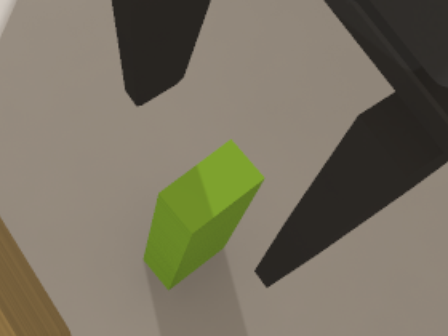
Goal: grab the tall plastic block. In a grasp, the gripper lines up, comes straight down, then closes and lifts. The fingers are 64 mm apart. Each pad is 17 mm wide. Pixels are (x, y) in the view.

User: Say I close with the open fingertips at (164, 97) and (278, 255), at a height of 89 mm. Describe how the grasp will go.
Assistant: The fingers miss it, and close on air.
